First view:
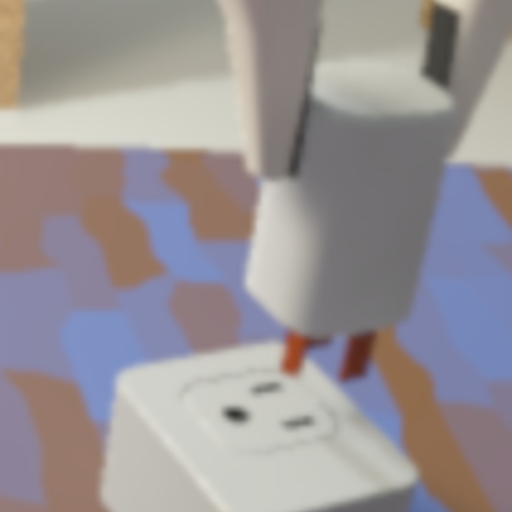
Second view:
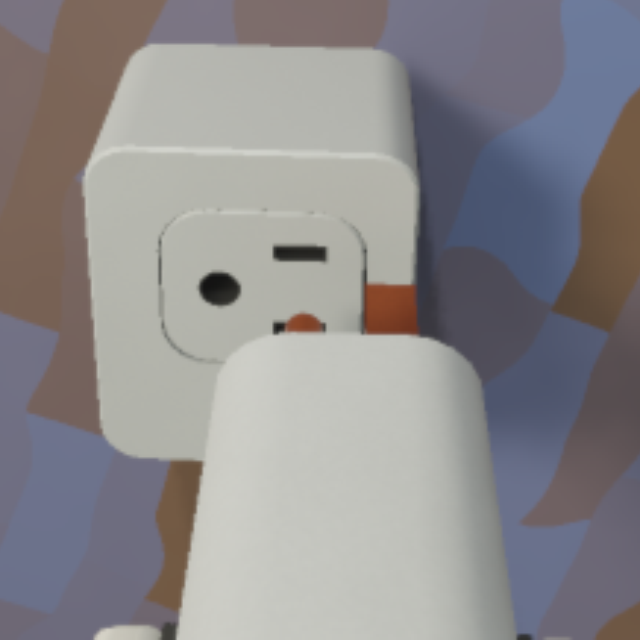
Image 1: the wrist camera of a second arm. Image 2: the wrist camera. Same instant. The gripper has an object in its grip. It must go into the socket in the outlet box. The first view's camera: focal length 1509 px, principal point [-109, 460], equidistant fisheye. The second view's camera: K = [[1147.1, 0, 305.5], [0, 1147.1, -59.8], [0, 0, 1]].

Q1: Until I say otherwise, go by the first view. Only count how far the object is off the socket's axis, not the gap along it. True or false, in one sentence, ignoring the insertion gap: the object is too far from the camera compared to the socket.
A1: True, it is too far from the camera.

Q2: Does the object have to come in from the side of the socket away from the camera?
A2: Yes

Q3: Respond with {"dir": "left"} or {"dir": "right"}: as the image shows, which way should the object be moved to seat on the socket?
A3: {"dir": "left"}
